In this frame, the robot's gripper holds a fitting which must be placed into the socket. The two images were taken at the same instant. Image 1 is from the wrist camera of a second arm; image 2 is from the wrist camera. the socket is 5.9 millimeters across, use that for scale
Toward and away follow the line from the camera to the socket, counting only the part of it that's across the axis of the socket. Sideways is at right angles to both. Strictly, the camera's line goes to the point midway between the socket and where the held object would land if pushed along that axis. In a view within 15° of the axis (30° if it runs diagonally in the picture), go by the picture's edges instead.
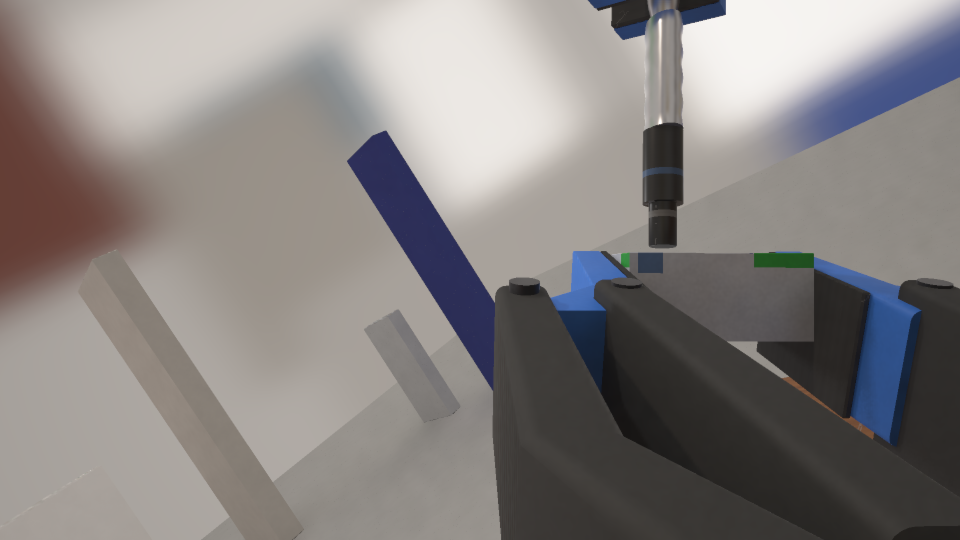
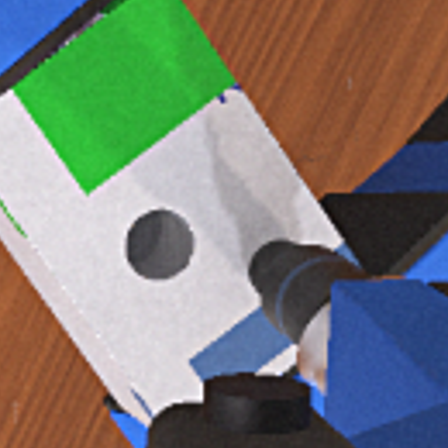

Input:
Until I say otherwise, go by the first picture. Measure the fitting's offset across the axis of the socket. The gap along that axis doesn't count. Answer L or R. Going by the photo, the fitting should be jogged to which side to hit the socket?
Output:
R
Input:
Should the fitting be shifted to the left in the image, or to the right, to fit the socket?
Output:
It should be shifted to the right.
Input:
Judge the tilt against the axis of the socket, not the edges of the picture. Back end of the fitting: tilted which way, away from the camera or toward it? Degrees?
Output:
Away from the camera, 7°
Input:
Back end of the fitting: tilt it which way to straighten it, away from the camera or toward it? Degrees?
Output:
Toward the camera, 7°
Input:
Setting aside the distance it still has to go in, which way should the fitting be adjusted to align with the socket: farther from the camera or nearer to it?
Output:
Farther
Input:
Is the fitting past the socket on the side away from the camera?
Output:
No
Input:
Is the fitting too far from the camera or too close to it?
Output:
Too close to the camera, by 8.8 mm.
